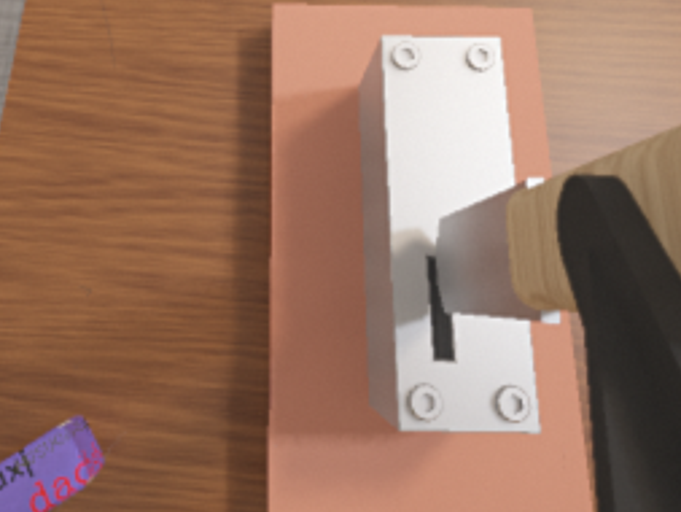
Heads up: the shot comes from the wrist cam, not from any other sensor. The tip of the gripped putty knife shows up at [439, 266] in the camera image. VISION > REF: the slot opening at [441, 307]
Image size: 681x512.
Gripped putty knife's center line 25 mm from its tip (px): [467, 261]
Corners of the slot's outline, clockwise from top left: [427, 256], [448, 256], [455, 361], [433, 361]
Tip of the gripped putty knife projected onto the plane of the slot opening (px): [439, 266]

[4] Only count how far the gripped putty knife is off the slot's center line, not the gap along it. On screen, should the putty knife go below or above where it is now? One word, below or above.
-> below

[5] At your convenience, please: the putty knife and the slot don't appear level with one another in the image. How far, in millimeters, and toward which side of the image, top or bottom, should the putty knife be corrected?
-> Toward the bottom, 8.4 mm

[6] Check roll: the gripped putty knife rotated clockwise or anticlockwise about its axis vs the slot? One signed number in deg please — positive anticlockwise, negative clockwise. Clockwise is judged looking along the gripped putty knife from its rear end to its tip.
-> 0

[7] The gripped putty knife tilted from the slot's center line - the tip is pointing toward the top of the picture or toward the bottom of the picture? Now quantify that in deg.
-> 1 deg up
